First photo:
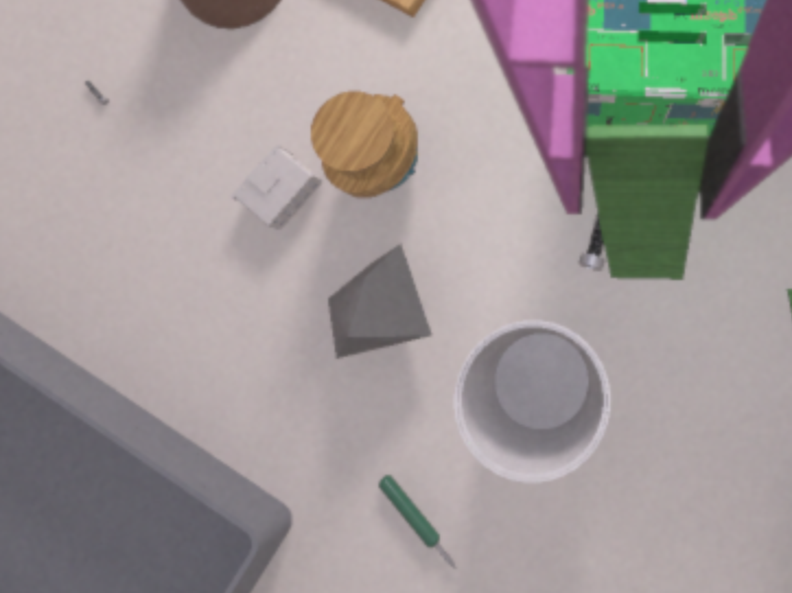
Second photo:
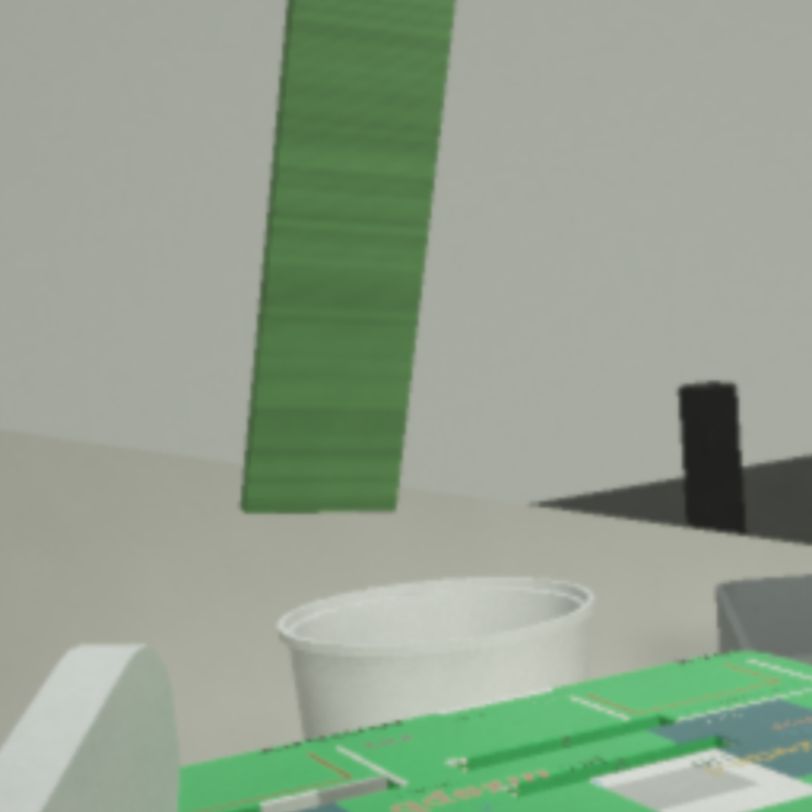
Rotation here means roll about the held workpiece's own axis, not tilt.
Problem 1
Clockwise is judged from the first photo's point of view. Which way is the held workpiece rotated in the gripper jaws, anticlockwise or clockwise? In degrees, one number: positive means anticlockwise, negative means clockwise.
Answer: -1
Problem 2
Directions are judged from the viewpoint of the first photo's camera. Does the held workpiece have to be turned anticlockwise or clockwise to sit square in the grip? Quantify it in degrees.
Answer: 1 deg anticlockwise
